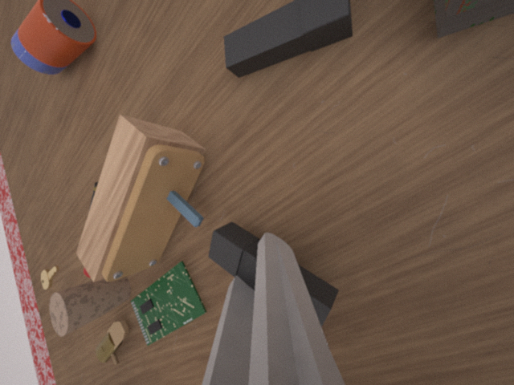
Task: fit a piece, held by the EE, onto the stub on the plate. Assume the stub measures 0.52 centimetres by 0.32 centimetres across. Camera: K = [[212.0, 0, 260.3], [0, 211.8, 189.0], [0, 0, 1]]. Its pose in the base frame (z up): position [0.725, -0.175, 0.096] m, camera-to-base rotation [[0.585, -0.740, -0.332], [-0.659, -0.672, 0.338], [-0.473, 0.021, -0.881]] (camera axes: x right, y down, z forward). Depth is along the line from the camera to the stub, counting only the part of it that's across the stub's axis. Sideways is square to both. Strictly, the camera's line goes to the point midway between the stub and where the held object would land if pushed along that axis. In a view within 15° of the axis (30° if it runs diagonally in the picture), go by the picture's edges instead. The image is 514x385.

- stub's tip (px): (200, 223)
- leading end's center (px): (220, 238)
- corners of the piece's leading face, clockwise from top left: (212, 230), (232, 220), (226, 245), (207, 257)
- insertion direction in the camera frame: [-0.74, -0.55, 0.38]
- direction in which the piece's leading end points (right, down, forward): [-0.81, -0.40, 0.43]
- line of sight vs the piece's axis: 62°
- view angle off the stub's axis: 61°
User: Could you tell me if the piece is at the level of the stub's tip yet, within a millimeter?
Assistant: no
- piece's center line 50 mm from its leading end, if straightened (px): (310, 325)
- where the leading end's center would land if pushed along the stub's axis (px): (203, 222)
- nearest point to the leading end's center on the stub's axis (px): (217, 239)
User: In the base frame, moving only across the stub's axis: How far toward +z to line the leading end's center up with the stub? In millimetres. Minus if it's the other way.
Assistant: +2.4
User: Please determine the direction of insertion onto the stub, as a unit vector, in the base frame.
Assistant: [-0.15, 0.99, 0.00]
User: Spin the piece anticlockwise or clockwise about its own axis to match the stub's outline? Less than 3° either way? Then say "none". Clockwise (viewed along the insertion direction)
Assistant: clockwise
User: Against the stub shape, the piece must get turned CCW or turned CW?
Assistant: CW
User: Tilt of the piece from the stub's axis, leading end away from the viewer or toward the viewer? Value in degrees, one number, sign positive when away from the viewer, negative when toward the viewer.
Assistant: +6
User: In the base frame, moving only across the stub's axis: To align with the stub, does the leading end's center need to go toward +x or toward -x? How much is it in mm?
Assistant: +x, 0.2 mm
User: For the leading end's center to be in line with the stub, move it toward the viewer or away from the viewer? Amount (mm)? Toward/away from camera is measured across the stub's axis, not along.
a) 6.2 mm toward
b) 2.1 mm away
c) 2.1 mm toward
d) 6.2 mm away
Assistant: c
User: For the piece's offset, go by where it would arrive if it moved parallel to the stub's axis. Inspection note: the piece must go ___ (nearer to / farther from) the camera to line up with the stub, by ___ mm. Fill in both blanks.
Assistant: Nearer to, 2.1 mm
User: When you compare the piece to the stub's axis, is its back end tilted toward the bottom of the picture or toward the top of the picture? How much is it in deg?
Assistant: up, 8°
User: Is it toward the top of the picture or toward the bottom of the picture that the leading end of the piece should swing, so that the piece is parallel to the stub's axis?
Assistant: up
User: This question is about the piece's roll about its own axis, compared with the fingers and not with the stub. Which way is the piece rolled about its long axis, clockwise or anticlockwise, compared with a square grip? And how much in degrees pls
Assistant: anticlockwise, 20°
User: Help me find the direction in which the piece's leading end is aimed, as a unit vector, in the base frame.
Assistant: [-0.32, 0.95, -0.01]
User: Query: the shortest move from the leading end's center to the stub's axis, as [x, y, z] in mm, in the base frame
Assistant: [0.2, 0.0, 2.4]
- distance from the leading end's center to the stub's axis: 2.4 mm
